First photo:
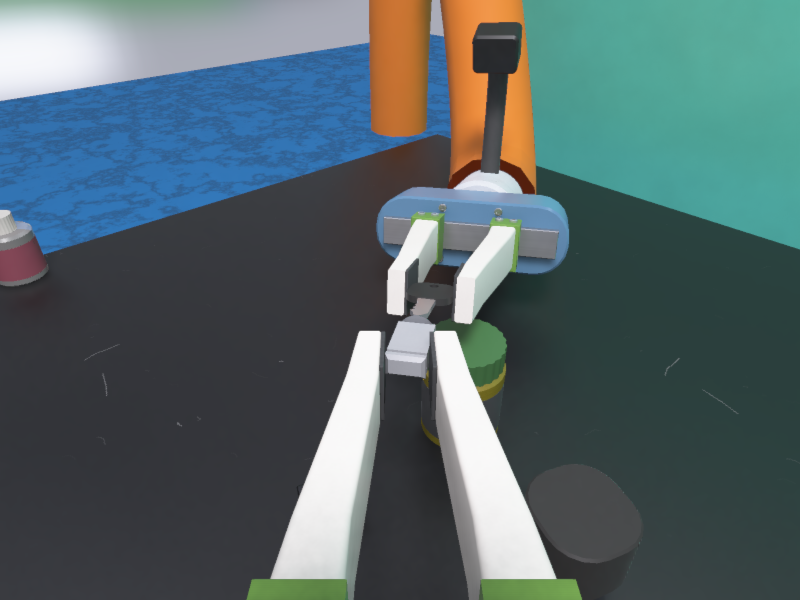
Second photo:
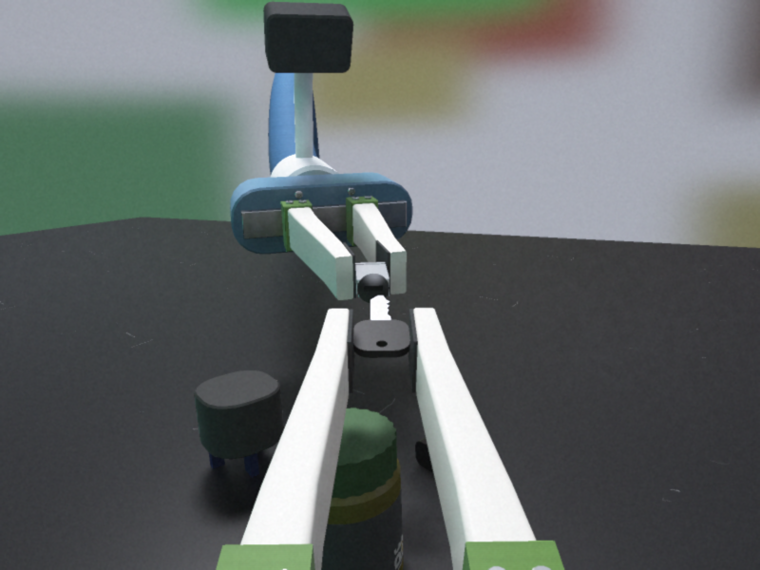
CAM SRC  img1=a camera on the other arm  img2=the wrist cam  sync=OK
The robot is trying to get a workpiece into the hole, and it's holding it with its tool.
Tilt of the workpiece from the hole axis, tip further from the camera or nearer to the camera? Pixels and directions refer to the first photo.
nearer

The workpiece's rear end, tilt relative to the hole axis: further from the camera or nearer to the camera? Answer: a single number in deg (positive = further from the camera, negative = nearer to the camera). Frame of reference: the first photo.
6

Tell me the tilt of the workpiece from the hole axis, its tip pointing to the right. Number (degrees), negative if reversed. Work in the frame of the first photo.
-5

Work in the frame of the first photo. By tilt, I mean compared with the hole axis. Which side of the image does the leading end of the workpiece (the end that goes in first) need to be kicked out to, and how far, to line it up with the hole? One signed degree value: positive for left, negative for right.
-5°

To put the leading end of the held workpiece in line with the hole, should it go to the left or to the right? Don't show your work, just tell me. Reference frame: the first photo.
right

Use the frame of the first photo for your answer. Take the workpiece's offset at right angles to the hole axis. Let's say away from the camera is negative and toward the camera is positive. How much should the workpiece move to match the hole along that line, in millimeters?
+0.7 mm

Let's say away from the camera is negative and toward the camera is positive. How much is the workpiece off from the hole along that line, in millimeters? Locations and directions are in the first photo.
-0.7 mm
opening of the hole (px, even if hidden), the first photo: (416, 331)
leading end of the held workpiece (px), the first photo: (416, 317)
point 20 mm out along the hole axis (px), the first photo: (425, 307)
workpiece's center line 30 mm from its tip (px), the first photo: (431, 292)
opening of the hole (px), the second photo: (373, 288)
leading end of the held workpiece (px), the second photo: (380, 298)
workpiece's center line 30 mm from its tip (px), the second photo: (381, 340)
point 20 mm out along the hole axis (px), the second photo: (376, 307)
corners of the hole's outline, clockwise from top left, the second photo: (363, 286), (382, 285), (382, 290), (363, 291)
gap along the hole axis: 11.0 mm
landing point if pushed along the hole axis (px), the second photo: (378, 288)
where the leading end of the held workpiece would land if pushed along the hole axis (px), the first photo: (411, 331)

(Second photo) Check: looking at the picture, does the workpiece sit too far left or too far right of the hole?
Too far right

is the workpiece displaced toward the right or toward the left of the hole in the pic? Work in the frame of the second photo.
toward the right
